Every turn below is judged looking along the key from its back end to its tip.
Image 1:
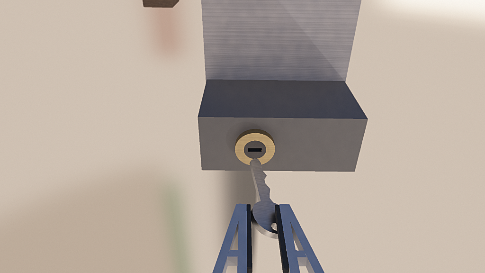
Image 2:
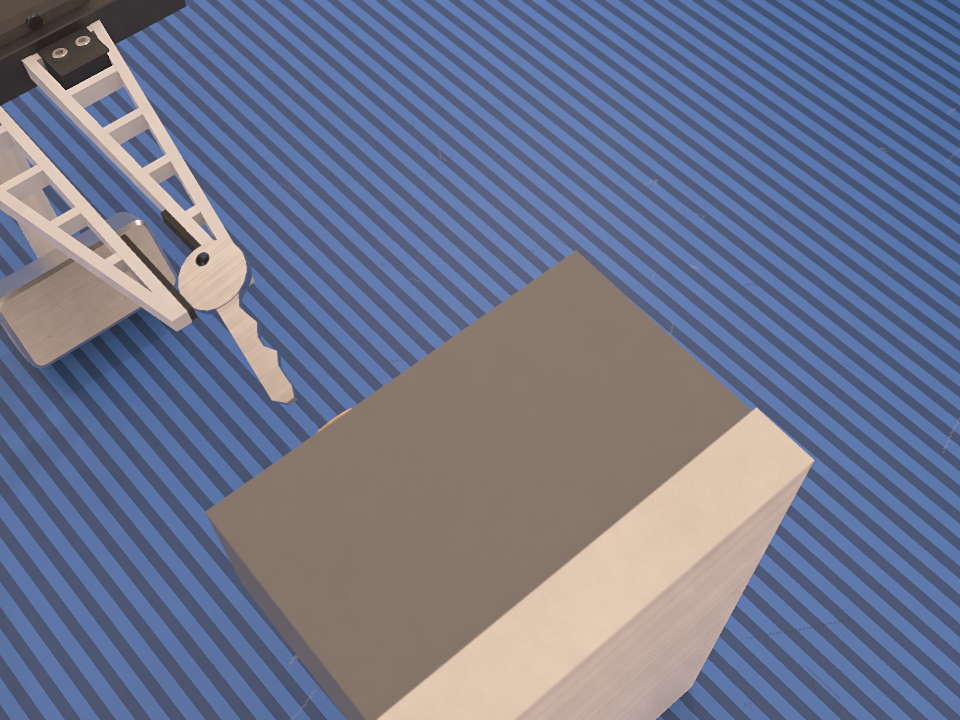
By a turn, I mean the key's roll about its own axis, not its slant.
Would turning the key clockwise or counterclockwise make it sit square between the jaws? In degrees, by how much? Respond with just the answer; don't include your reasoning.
Counterclockwise, 20°

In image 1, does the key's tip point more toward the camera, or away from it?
Away
